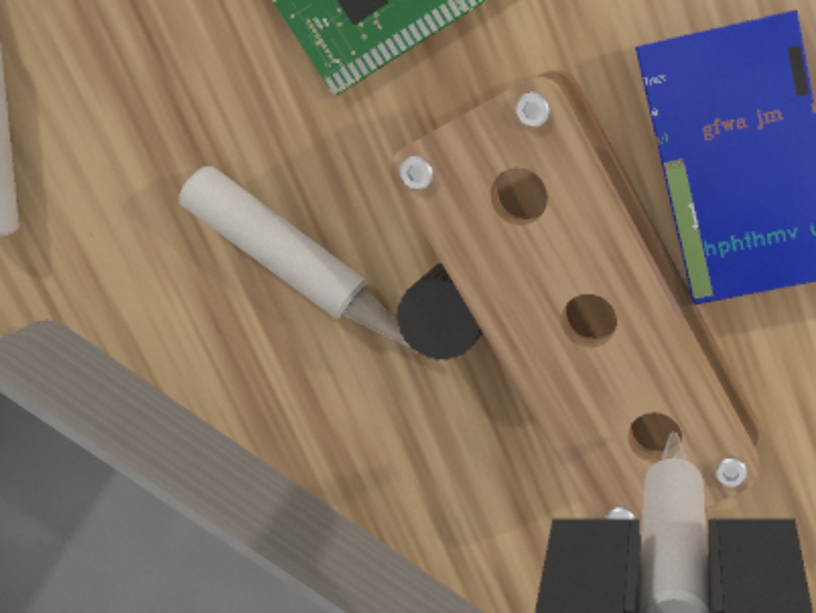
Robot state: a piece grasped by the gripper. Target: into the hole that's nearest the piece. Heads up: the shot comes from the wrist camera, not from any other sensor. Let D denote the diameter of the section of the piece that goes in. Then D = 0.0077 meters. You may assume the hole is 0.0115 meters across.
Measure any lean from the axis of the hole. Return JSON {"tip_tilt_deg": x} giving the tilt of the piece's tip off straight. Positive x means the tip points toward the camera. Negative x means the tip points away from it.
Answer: {"tip_tilt_deg": 4}

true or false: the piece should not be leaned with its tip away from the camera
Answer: false

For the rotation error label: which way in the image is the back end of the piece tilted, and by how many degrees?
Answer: Right, 5°

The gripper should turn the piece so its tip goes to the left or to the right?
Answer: So the tip goes to the right.

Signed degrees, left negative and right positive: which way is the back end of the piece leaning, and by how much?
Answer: +5°

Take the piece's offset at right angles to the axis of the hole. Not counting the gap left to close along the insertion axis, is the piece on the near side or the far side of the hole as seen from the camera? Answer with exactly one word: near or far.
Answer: near

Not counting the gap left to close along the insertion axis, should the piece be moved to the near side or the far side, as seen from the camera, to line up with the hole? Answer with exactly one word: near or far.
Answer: far

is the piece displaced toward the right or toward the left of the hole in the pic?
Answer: toward the right
